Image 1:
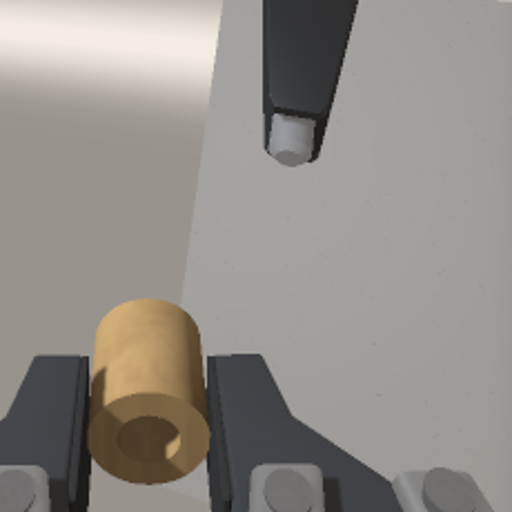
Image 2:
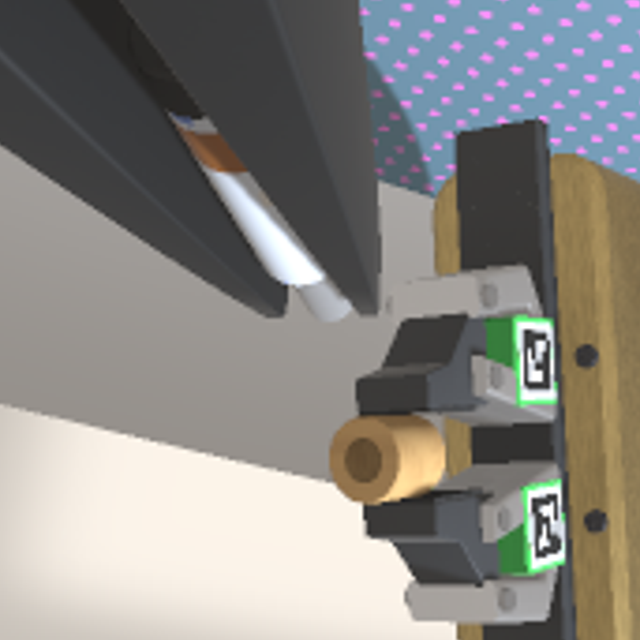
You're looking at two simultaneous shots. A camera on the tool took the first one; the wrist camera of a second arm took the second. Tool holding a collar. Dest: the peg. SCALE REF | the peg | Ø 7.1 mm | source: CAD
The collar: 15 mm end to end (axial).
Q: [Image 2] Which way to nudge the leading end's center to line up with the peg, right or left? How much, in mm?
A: 0 mm

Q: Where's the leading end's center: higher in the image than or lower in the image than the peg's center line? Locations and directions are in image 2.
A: lower

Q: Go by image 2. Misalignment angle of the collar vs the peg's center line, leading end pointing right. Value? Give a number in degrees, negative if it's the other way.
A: -25

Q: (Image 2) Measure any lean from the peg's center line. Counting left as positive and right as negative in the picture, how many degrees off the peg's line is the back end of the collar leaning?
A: -25°

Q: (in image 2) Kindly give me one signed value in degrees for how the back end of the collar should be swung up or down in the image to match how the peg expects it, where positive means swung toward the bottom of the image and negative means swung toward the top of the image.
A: +15°

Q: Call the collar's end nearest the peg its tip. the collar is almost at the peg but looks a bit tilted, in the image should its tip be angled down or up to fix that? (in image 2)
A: its tip should be angled up.
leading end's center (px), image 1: (147, 339)
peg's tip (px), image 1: (289, 158)
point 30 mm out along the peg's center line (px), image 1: (266, 345)
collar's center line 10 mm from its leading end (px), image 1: (148, 403)
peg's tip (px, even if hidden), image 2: (331, 301)
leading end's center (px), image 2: (363, 460)
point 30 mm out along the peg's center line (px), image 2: (365, 363)
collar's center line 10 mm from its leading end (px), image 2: (395, 456)
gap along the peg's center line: 33 mm
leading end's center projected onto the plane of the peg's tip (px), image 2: (324, 409)
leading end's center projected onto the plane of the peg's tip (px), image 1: (194, 142)

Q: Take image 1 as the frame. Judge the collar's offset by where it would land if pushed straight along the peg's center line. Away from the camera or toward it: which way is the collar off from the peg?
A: away
